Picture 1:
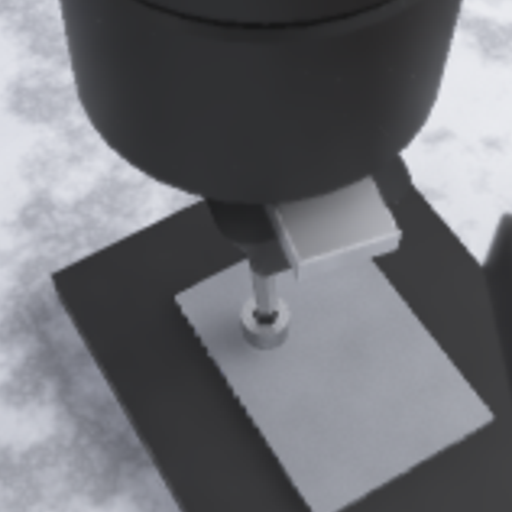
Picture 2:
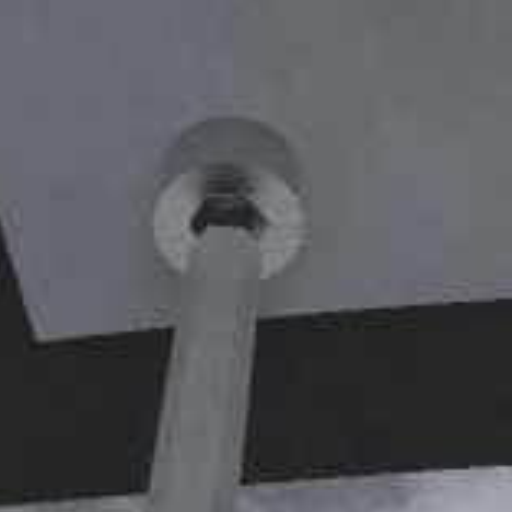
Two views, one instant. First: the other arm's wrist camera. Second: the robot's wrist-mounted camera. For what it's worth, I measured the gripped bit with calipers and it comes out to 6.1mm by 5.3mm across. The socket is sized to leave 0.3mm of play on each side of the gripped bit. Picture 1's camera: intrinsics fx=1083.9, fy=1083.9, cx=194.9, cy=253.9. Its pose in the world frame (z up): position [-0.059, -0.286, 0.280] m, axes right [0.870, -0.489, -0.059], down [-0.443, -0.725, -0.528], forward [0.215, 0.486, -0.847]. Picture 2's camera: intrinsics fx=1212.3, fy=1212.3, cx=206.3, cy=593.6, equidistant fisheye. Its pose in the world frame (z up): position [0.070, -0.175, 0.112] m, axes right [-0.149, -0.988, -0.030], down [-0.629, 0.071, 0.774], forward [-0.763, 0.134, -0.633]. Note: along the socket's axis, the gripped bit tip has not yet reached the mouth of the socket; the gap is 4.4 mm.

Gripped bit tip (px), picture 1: (267, 305)
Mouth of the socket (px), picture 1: (265, 314)
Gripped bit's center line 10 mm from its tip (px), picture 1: (264, 285)
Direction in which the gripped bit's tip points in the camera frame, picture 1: [0.14, 0.56, 0.82]
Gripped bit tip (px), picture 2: (226, 249)
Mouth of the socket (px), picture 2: (228, 226)
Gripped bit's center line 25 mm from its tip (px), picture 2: (195, 473)
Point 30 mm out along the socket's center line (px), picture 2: (220, 471)
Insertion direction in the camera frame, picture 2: [0.03, -0.77, 0.63]
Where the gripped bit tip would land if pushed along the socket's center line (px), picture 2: (227, 220)
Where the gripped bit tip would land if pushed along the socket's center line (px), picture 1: (267, 313)
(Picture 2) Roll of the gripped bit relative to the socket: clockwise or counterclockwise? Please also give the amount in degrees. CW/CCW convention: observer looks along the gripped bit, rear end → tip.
Clockwise, 11°
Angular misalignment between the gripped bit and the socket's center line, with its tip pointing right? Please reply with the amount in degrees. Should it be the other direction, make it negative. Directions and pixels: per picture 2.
4
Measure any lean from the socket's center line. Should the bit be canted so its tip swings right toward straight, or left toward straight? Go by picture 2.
Left
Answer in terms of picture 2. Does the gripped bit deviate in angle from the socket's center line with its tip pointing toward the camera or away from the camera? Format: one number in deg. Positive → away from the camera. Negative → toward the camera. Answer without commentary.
-3
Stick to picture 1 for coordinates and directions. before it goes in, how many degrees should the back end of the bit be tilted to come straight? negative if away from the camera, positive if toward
+2°
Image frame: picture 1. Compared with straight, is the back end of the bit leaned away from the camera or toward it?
Away from the camera
